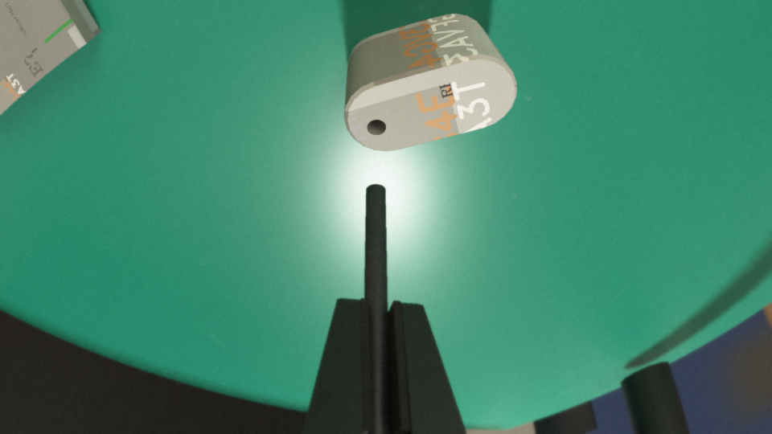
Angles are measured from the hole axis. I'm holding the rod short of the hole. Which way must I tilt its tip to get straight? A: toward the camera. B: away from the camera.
B
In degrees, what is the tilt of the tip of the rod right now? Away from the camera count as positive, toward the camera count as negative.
-9°
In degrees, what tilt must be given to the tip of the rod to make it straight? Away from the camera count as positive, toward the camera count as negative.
+9°
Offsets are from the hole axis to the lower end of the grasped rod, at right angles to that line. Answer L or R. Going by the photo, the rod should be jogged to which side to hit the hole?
R
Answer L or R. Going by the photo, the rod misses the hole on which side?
L
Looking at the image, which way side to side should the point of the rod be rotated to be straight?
Left
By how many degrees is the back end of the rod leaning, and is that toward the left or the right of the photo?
2°, toward the left.
